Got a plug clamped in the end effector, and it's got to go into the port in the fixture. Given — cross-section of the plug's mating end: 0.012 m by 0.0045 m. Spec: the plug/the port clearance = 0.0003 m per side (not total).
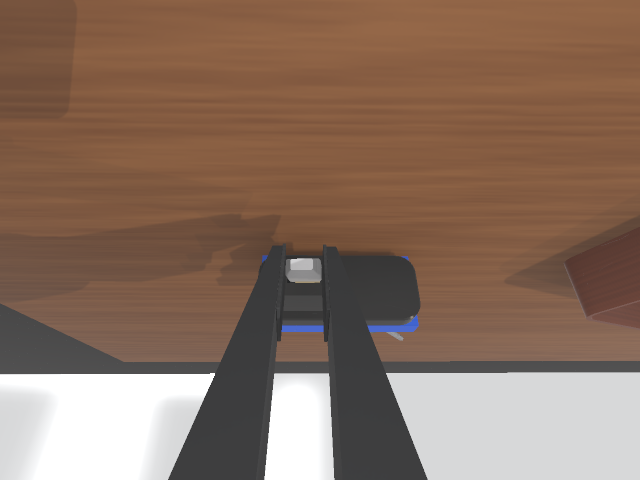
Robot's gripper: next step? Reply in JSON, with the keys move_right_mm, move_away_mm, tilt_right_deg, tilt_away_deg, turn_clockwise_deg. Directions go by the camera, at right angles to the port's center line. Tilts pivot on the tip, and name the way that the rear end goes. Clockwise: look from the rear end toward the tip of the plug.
{"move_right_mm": -4.1, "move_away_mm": 3.1, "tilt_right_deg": 5, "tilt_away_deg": 13, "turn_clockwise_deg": 0}

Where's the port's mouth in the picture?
(299, 278)

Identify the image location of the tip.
(307, 278)

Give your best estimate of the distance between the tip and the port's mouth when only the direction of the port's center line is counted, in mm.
6

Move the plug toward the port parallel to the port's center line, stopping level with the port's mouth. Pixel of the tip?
(307, 283)
